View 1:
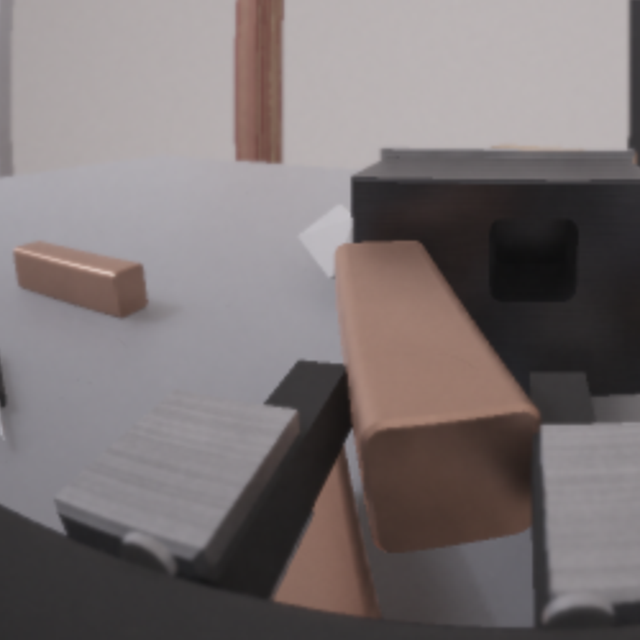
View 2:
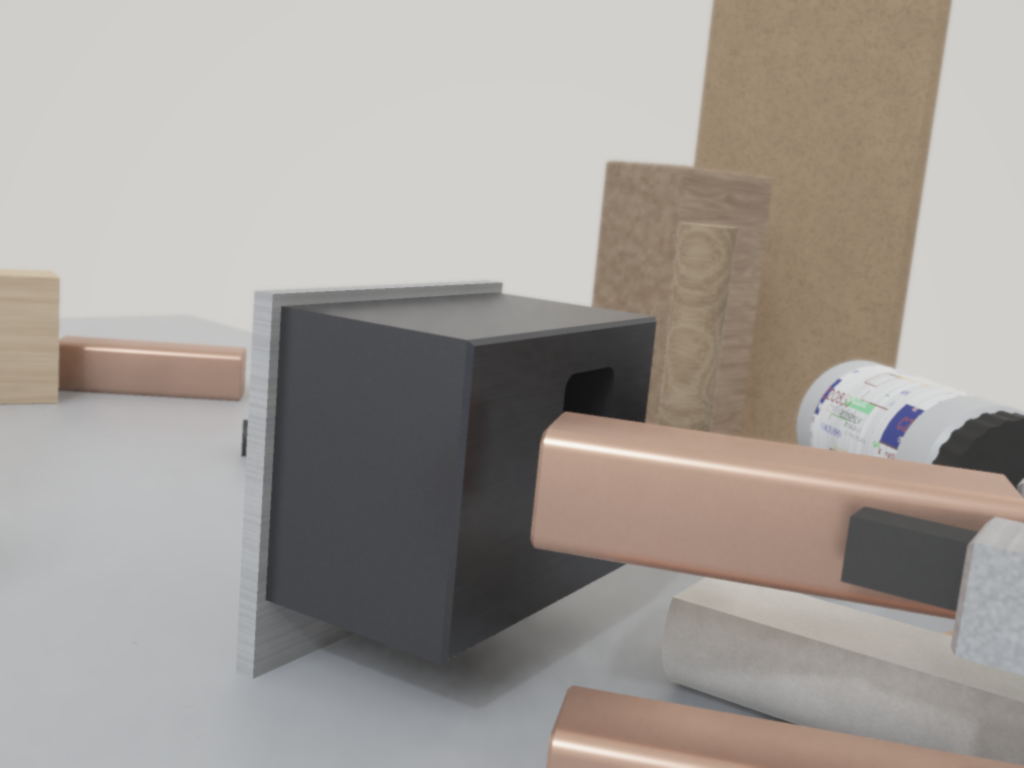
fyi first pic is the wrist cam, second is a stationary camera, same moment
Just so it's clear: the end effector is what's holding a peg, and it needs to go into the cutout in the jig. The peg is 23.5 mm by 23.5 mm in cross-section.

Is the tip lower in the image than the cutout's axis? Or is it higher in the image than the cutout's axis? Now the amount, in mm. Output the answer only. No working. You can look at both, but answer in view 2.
lower, 13.5 mm

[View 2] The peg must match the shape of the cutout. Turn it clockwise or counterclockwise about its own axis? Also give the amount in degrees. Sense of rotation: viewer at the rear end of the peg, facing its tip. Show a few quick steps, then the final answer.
Across its tip, its midline runs from (541, 530) to (553, 422)
Matched to the cutout, that would run from (541, 530) to (553, 422)
So it's rolled about 0°
Answer: 0 deg

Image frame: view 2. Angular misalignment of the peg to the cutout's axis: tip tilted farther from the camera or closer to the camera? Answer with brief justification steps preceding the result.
If it were straight, the peg would be seen about 62° from end-on
It's seen about 80° from end-on
Its rear end leans 80 - 62 = 18° farther from the camera, so its tip points closer to the camera
Answer: closer

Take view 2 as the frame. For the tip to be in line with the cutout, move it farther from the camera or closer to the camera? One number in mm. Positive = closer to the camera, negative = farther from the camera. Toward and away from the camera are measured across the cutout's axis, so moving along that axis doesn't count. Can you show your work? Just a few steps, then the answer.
View 2: tip at (547, 477), cutout at (586, 421)
View 1: tip at (380, 284), cutout at (533, 261)
Let g be the gap along the axis, d the offset away from view 2's camera, and s the offset downward in view 2
s ≈ 13.5 mm
In view 2 it looks -5.3 mm out along the axis: 0.89 g + 0.45 d - 0.01 s = -5.3
In view 1 it looks -39.6 mm across the axis (right is positive): 0.94 d - 0.35 s = -39.6
Solving: g = 13.0 mm, d = -37.1 mm
Answer: -37.1
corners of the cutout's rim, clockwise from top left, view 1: (489, 218), (578, 218), (576, 301), (489, 301)
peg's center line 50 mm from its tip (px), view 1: (411, 372)
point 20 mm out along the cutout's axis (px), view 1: (535, 284)
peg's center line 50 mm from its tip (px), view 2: (808, 518)
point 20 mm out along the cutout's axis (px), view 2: (665, 437)
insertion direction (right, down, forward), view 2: [-0.84, -0.17, 0.51]
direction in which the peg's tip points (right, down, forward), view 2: [-0.97, -0.14, 0.21]
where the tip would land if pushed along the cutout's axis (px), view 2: (492, 463)
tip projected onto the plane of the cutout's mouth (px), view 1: (391, 269)
